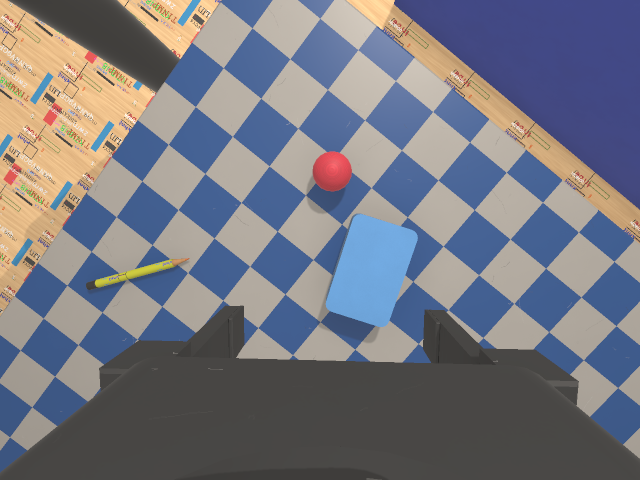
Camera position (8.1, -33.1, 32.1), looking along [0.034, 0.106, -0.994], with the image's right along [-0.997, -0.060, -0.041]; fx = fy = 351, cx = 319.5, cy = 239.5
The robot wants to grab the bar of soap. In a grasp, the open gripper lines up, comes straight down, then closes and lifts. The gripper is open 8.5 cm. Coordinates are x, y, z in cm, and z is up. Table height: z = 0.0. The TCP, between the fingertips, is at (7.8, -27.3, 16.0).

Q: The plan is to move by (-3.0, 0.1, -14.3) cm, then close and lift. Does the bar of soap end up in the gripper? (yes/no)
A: yes

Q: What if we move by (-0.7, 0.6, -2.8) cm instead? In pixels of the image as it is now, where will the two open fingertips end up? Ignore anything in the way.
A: (268, 318) and (421, 321)

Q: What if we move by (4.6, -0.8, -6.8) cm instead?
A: (202, 273) and (328, 275)

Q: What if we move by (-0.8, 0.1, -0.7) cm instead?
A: (263, 322) and (436, 326)

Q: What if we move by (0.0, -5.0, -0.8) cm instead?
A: (252, 221) and (428, 223)
